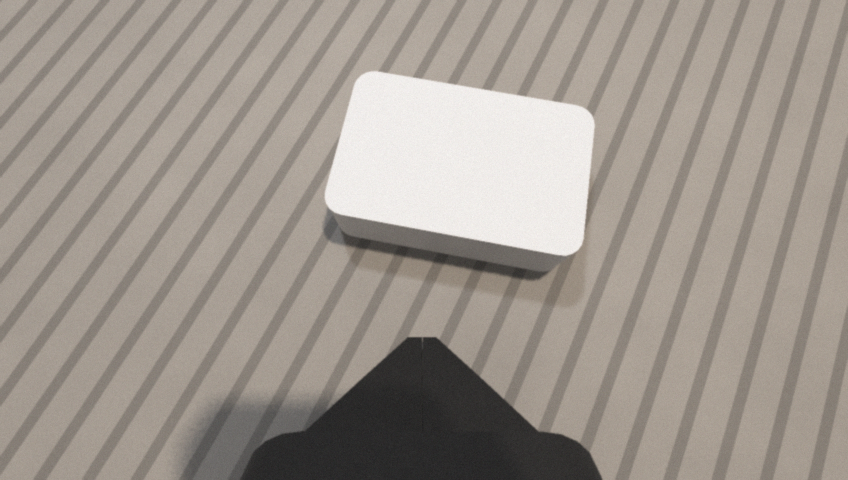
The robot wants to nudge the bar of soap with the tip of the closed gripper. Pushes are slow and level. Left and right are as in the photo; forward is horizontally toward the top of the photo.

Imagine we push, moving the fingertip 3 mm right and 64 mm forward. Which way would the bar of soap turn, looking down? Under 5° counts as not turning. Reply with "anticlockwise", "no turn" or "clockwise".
clockwise

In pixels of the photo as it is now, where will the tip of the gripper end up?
(430, 170)

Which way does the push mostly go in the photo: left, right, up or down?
up

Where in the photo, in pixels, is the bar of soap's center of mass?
(460, 173)
